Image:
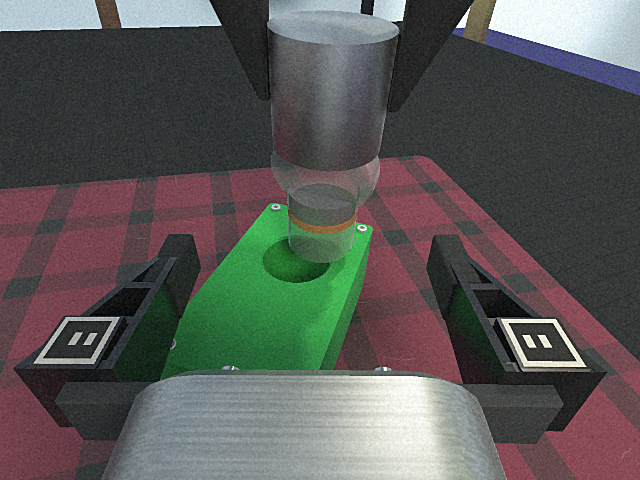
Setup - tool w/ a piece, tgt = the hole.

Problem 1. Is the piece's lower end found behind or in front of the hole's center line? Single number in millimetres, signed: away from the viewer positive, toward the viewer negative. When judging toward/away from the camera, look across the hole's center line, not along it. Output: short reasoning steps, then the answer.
Tip at [320, 241], hole at [296, 257]
Gap along the axis ≈ 6.8 mm
Pushed straight in, it lands at [319, 251]
Its miss has a component of 6.6 px away from the viewer
Scale that way ≈ 1.36 px/mm
Offset = 6.6 / 1.36 = 4.9 mm
Answer: 4.9
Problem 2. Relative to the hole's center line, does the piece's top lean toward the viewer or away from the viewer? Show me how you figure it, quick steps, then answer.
If it were straight, the piece would be seen about 51° from end-on
It's seen about 47° from end-on
Its top leans 51 - 47 = 4° toward the viewer, so its tip points away from the viewer
Answer: toward
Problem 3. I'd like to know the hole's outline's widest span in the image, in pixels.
67
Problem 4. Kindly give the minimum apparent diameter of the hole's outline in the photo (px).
45
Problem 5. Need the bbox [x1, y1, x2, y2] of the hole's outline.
[262, 236, 329, 281]
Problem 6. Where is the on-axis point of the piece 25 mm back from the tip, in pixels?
[323, 199]
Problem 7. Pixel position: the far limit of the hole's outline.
[298, 236]
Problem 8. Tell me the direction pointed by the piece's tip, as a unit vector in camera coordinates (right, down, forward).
[-0.04, 0.75, 0.66]
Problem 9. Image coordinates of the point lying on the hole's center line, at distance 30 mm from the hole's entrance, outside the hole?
[297, 205]
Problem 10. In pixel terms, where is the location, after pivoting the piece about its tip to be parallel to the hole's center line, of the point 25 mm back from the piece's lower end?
[323, 197]
